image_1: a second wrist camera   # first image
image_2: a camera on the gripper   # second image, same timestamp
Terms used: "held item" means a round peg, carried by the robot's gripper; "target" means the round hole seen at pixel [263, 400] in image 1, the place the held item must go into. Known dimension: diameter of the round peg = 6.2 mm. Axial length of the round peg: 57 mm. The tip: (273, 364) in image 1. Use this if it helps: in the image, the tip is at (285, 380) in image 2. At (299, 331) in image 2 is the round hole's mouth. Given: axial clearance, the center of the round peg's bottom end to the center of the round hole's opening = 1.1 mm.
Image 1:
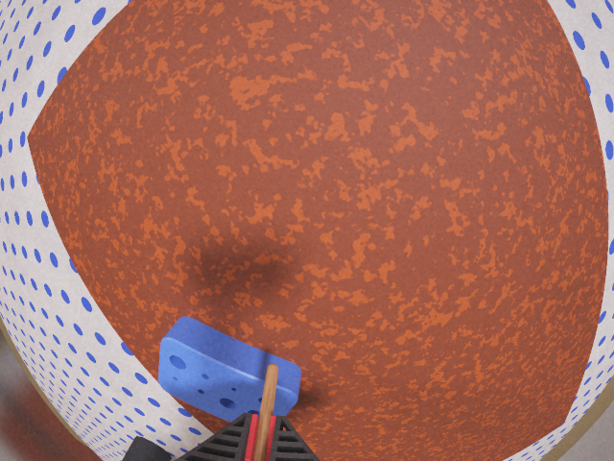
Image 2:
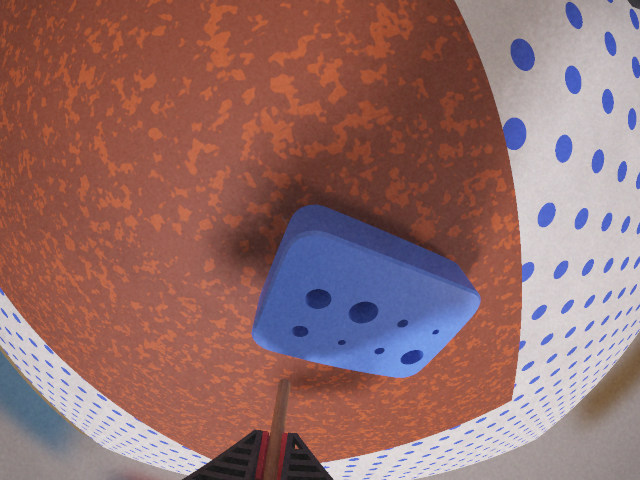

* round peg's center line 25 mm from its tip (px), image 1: (267, 403)
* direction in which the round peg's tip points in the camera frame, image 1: [0.00, -0.39, 0.92]
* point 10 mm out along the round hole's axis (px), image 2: (299, 349)
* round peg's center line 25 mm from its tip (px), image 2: (279, 420)
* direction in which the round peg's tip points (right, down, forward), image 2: [0.00, -0.39, 0.92]
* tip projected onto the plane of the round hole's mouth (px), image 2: (285, 378)
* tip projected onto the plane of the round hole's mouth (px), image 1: (273, 363)
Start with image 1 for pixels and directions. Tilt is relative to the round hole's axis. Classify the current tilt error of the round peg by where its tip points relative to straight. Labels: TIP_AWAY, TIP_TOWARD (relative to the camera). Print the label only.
TIP_TOWARD
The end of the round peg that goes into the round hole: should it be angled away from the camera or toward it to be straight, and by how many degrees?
Away from the camera, 5°
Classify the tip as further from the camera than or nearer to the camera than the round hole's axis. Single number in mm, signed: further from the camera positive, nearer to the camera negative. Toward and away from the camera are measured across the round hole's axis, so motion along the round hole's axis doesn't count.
-39
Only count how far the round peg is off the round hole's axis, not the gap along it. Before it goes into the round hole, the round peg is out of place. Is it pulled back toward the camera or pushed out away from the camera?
Pulled back
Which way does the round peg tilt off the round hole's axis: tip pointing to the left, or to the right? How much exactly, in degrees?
left, 4°
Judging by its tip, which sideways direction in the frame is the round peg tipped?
Left
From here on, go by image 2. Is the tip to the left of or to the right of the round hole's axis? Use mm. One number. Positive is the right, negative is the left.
-5
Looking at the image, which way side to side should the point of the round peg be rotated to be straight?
Left
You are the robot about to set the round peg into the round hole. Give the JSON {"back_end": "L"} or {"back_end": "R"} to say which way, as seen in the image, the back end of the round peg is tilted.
{"back_end": "L"}
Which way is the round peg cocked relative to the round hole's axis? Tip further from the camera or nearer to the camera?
further
